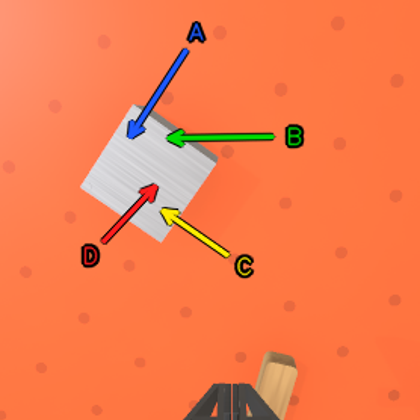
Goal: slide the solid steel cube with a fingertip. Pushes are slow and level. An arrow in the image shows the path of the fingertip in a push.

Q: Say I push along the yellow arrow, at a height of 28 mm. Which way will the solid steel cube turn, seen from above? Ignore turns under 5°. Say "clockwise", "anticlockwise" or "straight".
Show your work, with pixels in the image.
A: The push goes from [227, 254] to [163, 211].
In the image, it goes mostly left.
The center of mass is at [154, 171].
The push's line passes below the center of mass.
Pushing left, below the center of mass, turns it clockwise.
Answer: clockwise
